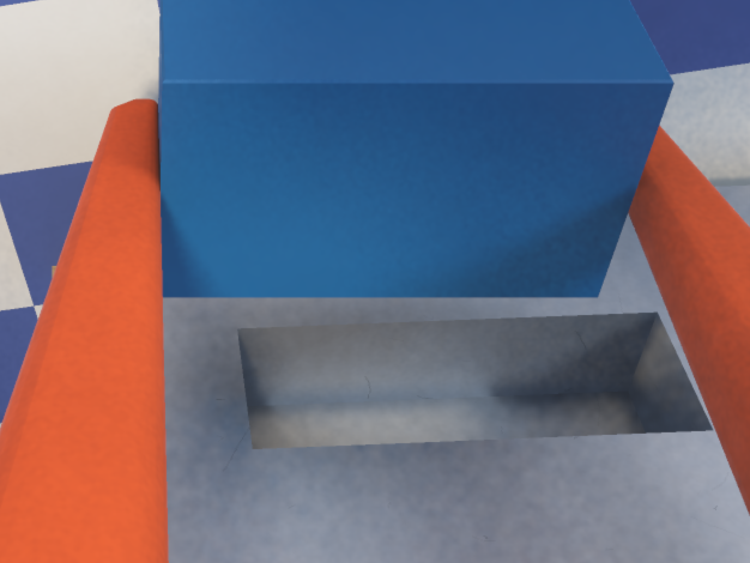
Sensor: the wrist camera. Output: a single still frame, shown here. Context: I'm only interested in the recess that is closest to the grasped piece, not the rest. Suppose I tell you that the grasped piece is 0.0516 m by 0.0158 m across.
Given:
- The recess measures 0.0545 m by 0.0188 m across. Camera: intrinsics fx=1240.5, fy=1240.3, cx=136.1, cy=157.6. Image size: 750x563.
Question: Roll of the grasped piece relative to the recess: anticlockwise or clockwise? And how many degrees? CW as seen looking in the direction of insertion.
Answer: 2.0 degrees clockwise

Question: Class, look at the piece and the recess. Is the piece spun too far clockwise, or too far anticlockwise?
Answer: clockwise

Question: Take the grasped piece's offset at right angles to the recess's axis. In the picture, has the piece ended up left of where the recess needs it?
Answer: Yes

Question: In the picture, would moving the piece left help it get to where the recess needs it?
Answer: No

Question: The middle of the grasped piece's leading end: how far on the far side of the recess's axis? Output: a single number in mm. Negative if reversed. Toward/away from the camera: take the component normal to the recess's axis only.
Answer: 5.3

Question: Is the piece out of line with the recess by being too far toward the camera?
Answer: No

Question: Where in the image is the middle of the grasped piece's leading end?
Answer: [368, 251]

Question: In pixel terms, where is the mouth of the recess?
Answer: [464, 377]

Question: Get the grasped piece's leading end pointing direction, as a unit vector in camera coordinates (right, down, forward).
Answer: [0.00, 0.76, 0.65]

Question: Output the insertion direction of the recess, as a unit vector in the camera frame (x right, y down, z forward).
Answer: [0.02, 0.76, 0.65]

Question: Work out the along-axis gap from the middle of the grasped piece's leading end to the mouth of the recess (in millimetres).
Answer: 12.9

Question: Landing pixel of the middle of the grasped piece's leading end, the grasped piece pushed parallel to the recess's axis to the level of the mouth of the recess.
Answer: [358, 322]

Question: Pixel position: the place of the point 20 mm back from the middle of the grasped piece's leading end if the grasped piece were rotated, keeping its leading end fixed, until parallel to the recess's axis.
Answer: [386, 124]
